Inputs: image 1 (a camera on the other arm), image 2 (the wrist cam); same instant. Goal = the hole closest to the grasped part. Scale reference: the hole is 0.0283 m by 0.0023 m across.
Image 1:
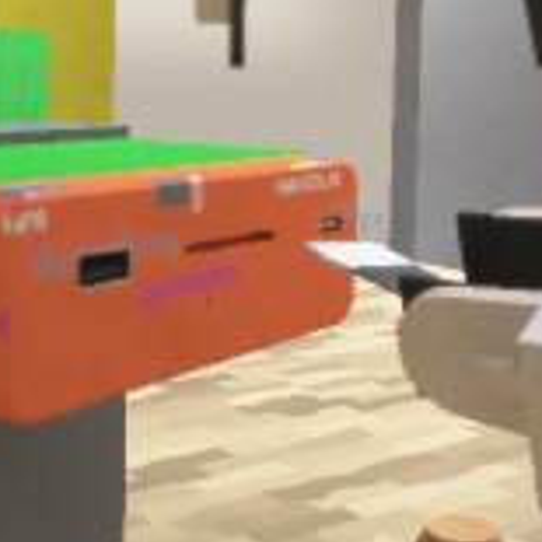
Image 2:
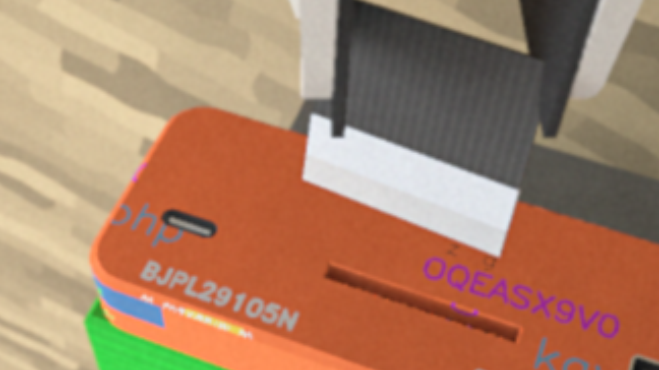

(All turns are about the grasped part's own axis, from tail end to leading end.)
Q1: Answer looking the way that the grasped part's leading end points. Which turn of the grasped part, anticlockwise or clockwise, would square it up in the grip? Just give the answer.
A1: anticlockwise

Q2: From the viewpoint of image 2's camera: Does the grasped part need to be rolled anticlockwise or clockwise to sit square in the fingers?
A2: anticlockwise

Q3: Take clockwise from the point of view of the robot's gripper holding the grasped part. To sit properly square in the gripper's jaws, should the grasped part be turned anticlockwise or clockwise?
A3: anticlockwise

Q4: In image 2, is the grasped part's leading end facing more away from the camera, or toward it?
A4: away
